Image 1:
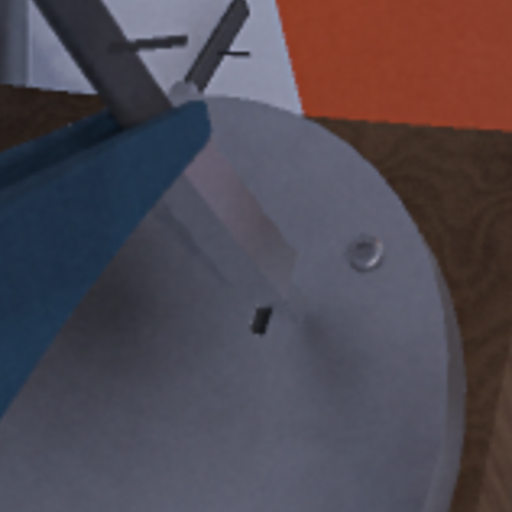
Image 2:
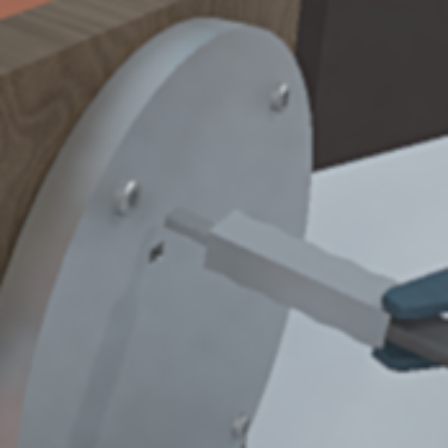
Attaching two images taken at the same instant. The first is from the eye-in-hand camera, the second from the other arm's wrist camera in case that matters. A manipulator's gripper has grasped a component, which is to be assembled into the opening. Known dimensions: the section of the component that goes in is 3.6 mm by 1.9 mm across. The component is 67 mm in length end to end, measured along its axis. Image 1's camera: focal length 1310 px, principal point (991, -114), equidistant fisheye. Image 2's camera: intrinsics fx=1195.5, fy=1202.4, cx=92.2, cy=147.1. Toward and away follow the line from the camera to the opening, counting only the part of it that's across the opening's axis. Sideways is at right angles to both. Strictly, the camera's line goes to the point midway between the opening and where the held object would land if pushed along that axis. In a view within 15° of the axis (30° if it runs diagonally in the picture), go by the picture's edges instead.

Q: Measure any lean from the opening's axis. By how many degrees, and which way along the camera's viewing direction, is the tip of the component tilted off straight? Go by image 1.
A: 7° toward the camera
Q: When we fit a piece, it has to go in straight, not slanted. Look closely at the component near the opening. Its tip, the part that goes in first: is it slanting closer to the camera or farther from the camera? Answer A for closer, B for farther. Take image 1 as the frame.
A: A
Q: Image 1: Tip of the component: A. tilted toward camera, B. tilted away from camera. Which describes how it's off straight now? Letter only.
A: A
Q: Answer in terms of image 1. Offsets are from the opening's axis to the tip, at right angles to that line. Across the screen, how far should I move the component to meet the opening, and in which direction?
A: 4.6 mm to the left
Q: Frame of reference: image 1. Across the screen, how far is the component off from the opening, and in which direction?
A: 4.6 mm to the right
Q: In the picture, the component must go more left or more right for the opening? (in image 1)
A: More left
